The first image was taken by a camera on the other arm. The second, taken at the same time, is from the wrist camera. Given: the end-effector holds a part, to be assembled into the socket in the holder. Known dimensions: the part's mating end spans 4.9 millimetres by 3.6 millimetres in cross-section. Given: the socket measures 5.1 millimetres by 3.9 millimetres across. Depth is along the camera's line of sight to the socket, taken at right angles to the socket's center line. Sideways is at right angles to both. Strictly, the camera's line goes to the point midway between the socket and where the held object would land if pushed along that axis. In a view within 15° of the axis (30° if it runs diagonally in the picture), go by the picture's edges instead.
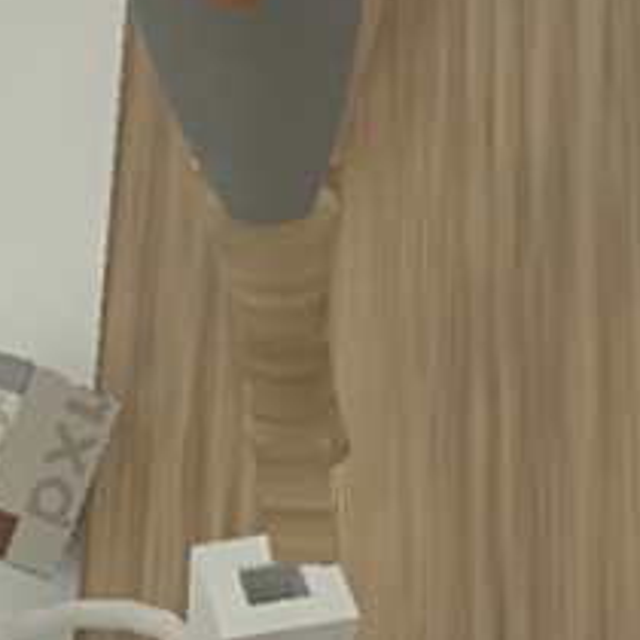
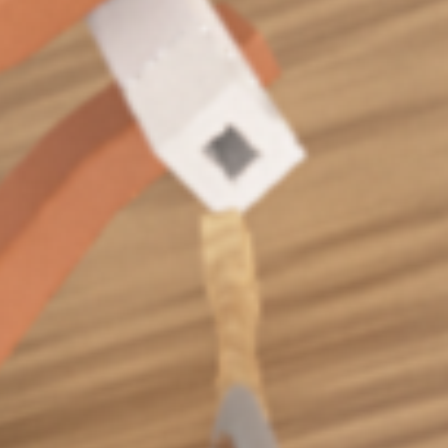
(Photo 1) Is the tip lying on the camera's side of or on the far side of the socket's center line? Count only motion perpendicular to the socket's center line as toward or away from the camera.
camera's side

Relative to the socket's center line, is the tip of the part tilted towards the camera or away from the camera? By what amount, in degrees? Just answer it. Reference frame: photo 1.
away, 12°

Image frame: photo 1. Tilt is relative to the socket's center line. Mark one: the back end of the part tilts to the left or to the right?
left

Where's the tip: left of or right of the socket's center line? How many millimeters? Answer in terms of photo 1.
right, 2.2 mm

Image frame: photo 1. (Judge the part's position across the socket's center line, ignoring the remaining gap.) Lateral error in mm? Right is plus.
2.2 mm

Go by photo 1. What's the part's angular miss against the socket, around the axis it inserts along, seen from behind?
23 degrees clockwise

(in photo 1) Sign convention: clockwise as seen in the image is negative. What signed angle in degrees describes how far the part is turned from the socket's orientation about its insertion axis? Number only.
-23
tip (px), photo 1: (307,548)
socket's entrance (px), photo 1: (274,581)
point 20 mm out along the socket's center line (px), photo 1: (301,386)
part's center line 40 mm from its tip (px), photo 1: (256,92)
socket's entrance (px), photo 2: (231,154)
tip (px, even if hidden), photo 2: (226,229)
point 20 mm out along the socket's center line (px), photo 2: (293,260)
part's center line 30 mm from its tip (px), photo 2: (240,389)
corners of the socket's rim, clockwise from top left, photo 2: (200,151), (230,123), (262,156), (232,184)
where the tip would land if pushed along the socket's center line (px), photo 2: (203,187)
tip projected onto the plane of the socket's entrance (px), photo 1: (296,618)

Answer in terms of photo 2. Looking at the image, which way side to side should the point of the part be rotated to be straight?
Left

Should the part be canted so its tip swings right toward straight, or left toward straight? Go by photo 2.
Left
